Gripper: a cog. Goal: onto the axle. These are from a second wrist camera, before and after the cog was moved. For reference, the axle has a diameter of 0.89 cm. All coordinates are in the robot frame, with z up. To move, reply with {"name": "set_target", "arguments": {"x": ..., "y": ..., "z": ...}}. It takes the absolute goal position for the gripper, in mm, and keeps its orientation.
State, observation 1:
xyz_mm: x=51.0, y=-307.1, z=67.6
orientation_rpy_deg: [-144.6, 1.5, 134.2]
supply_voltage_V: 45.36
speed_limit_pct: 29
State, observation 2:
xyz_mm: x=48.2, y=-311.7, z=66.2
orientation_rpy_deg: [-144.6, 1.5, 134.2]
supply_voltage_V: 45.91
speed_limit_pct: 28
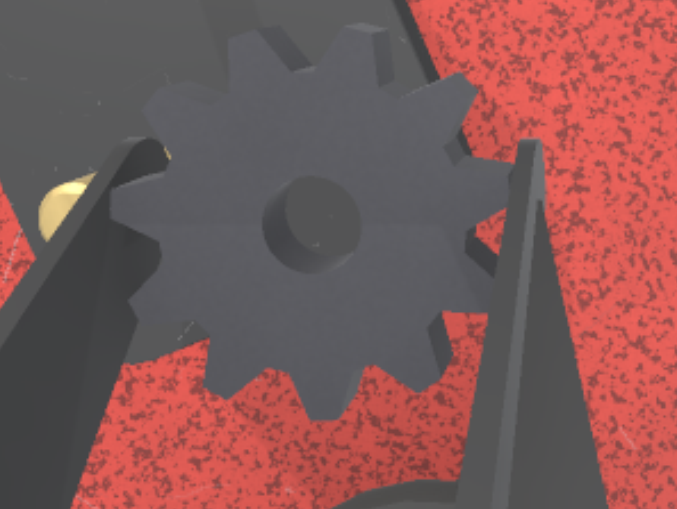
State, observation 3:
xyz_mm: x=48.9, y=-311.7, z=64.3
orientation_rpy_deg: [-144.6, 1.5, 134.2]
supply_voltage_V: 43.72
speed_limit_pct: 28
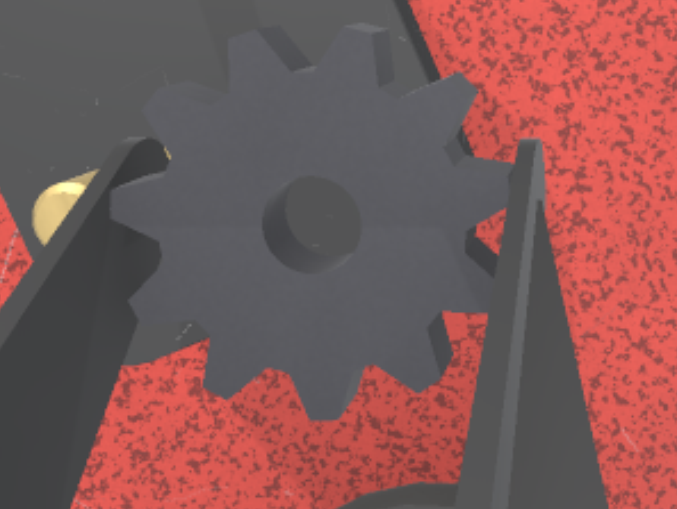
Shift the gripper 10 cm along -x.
{"name": "set_target", "arguments": {"x": -51.1, "y": -311.7, "z": 64.3}}
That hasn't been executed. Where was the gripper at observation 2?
x=48.2, y=-311.7, z=66.2
